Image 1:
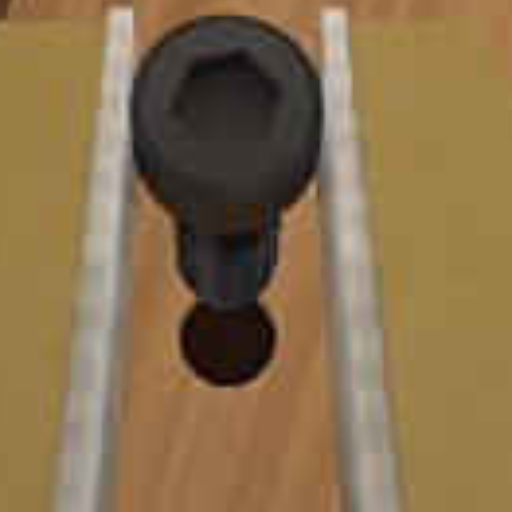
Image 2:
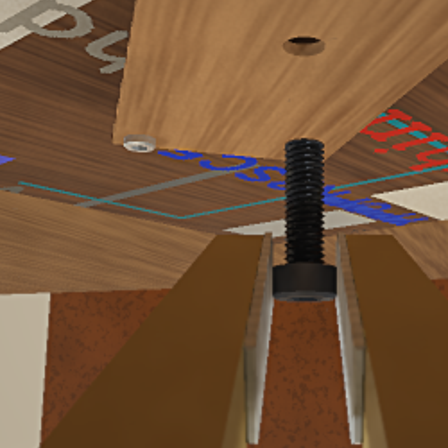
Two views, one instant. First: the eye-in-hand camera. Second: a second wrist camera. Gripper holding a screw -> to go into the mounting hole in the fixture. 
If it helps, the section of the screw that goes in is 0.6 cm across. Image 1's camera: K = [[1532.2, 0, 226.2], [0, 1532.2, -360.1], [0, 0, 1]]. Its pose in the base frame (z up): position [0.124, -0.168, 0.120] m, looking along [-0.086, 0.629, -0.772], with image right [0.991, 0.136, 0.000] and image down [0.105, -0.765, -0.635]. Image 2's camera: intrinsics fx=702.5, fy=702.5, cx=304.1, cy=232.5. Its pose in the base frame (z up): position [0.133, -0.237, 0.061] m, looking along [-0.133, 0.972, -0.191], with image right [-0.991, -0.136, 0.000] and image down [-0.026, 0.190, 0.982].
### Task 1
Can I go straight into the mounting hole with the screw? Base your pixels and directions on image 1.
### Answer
Yes. It's lined up and straight, so slide it straight in.
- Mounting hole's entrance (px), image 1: [227, 333]
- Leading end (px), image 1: [227, 257]
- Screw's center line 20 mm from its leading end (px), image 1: [226, 123]
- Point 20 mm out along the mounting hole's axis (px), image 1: [227, 232]
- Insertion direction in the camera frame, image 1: [0.00, 0.64, 0.77]
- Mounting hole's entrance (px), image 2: [304, 46]
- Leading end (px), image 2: [304, 144]
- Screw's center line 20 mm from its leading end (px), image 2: [304, 279]
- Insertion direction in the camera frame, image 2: [0.00, -0.98, 0.19]
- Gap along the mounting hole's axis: 15 mm
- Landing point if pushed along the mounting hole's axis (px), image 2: [304, 46]
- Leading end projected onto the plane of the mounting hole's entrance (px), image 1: [227, 333]
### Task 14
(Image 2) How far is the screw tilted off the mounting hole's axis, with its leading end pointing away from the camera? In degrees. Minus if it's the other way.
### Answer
0.0
